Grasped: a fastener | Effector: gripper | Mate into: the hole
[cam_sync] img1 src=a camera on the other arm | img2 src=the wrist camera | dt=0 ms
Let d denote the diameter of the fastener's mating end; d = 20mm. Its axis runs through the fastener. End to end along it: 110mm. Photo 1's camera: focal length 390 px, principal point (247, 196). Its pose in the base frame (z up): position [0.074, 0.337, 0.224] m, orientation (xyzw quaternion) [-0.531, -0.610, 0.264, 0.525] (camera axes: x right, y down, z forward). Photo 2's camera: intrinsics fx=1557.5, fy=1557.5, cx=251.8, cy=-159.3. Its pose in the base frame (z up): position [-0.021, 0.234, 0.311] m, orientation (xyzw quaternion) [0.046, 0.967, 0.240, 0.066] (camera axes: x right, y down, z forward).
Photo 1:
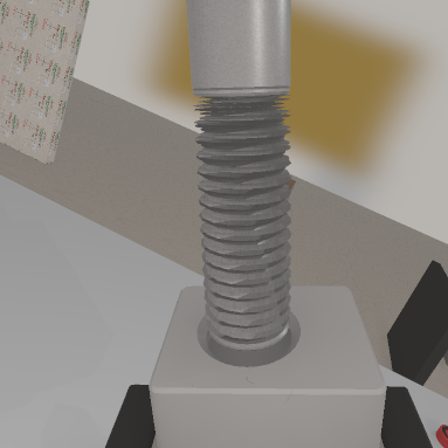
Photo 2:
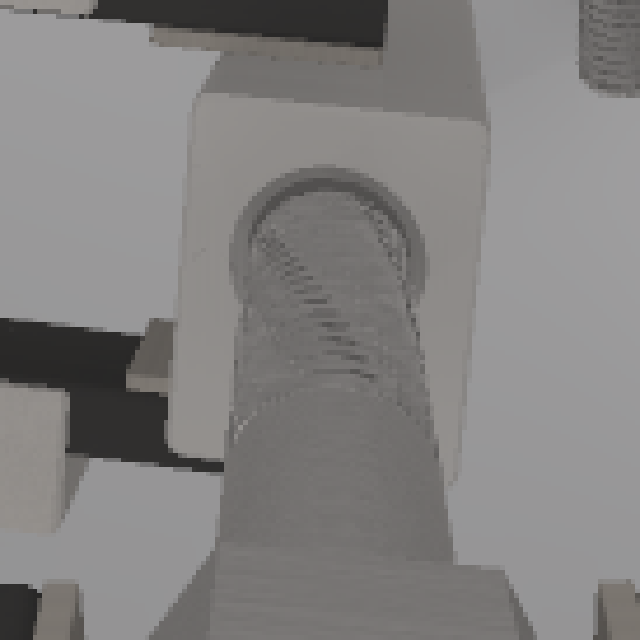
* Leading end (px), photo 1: (248, 325)
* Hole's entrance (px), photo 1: (248, 328)
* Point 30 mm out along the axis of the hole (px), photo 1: (245, 210)
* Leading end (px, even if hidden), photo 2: (326, 265)
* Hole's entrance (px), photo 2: (327, 263)
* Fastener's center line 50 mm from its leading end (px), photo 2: (332, 470)
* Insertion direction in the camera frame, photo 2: [0.11, -0.10, 0.99]
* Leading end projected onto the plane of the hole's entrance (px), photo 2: (327, 262)
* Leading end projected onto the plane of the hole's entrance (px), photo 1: (248, 328)

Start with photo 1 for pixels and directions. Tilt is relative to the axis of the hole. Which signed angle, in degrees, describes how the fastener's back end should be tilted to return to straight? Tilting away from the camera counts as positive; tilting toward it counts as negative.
-4°

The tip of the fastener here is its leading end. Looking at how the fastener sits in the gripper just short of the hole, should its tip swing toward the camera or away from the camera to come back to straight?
Its tip should swing 4° away from the camera.

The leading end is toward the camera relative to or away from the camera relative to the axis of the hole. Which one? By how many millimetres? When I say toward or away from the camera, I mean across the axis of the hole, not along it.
0.0 mm
